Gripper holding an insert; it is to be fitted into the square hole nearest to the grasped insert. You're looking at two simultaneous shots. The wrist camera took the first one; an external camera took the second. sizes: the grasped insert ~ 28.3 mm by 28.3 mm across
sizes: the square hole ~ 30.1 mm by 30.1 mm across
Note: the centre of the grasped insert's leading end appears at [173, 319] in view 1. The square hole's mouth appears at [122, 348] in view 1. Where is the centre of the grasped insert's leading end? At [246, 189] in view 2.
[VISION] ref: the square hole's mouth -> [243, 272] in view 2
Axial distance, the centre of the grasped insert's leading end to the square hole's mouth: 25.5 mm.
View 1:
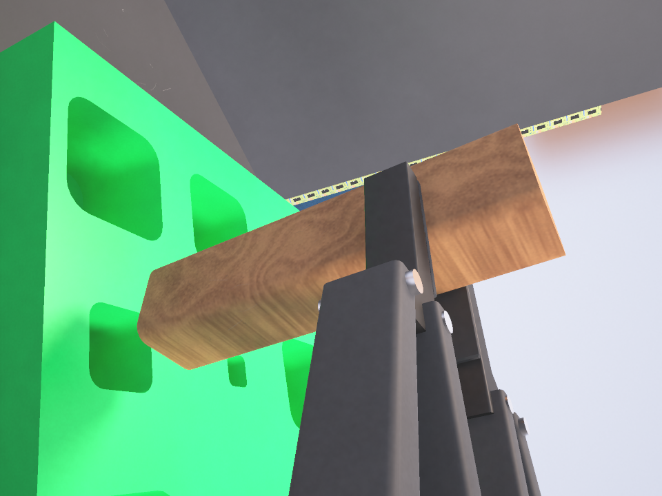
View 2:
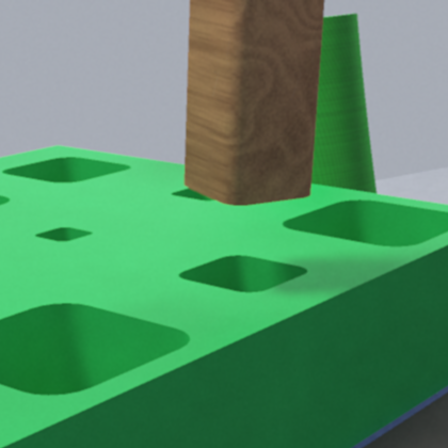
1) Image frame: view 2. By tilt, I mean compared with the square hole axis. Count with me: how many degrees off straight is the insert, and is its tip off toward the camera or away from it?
2.1 degrees, away from the camera.
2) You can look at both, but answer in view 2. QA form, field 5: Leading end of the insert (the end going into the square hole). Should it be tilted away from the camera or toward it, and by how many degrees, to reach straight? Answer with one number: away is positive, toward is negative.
-2.1°
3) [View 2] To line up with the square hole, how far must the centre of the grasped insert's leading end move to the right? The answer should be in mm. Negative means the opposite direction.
-1
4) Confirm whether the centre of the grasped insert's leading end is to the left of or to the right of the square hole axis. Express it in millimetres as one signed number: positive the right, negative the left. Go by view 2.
1
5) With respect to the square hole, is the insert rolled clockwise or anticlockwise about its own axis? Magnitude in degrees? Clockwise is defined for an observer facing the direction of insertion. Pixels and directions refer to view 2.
Clockwise, 19.4°
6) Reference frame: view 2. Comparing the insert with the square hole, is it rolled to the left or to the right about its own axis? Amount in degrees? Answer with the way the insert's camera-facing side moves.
Left, 19.4°
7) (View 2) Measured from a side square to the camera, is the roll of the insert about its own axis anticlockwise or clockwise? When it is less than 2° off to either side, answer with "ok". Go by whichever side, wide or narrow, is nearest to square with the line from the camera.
Anticlockwise
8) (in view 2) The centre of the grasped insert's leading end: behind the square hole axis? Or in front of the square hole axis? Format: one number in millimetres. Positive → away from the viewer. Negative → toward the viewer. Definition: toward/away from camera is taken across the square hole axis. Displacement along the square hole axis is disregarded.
-5
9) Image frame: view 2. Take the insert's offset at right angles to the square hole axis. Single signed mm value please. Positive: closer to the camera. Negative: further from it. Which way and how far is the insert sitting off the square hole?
5
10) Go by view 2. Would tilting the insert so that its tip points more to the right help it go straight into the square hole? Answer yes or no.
yes
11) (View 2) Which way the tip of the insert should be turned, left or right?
It should be turned to the right.
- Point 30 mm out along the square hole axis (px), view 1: [192, 326]
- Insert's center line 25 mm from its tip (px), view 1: [234, 297]
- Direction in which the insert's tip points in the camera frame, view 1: [-0.87, 0.32, 0.38]
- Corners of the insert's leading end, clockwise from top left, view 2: [176, 182], [260, 172], [318, 196], [231, 207]
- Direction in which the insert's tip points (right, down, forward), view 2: [-0.04, 0.93, 0.36]
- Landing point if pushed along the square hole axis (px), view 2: [247, 277]
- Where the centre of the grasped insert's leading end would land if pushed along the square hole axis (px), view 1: [114, 338]
